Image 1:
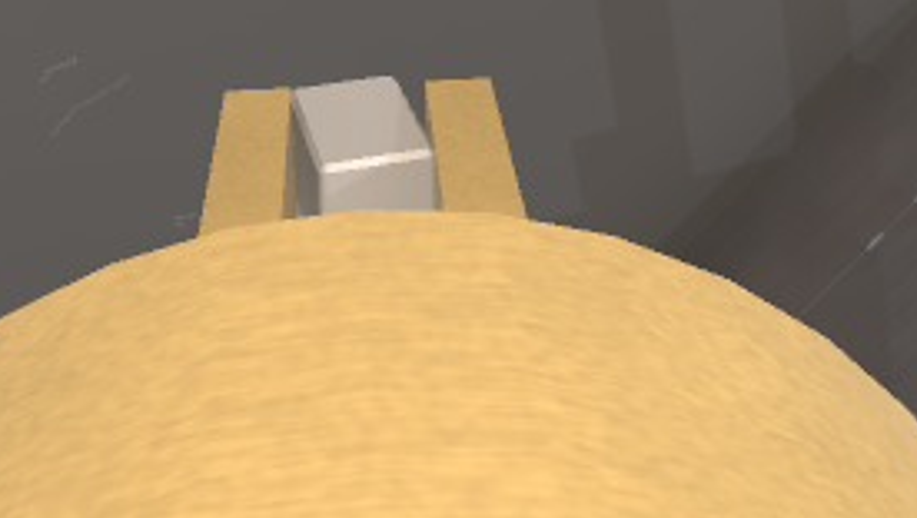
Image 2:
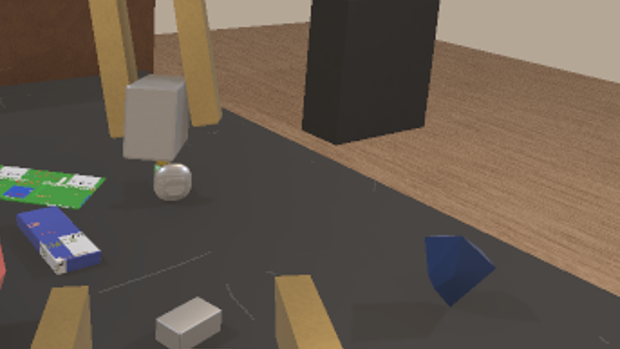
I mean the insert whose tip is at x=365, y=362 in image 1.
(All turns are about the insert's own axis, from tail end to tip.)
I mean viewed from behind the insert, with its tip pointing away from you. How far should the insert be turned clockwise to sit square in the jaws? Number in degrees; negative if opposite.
12.0

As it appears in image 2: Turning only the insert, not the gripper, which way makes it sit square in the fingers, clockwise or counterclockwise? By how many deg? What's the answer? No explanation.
12.0° counterclockwise

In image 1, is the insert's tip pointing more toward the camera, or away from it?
away
